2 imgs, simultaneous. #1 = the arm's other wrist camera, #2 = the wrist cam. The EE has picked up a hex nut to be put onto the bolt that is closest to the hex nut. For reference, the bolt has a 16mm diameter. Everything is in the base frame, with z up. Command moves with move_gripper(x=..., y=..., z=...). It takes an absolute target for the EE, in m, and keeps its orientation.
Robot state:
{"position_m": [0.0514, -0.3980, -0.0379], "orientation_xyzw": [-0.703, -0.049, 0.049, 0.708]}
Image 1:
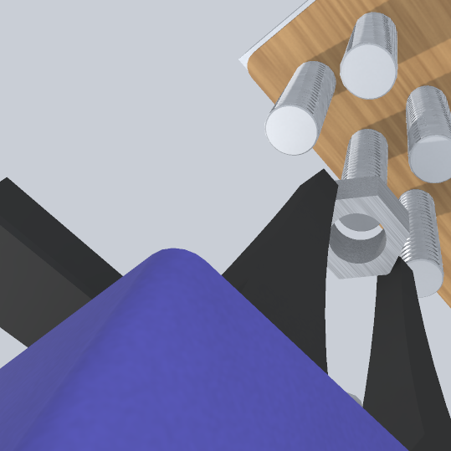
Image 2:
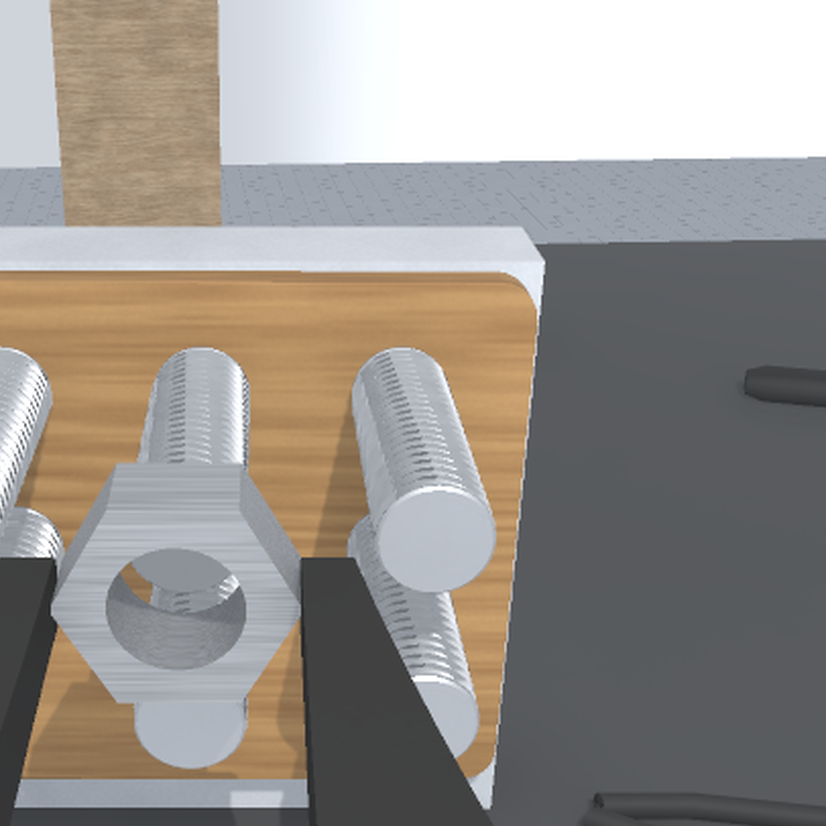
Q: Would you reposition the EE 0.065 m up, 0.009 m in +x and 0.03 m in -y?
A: move_gripper(x=0.0604, y=-0.4280, z=0.0271)
